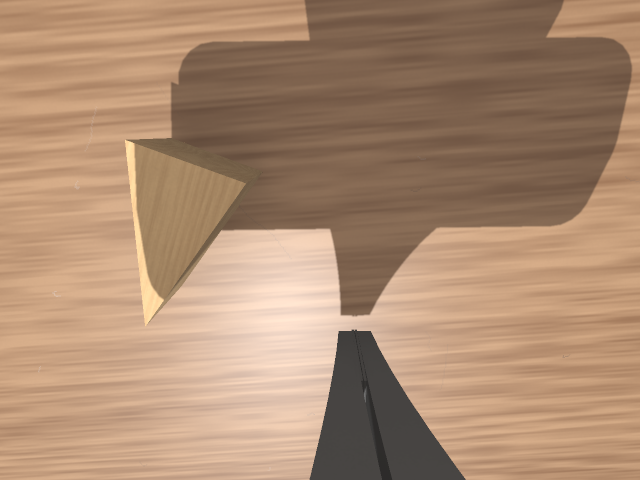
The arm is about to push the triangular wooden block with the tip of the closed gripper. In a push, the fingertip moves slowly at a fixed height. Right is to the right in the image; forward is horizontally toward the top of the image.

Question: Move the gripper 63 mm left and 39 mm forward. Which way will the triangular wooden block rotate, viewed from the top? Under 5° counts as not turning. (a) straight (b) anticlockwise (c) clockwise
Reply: c
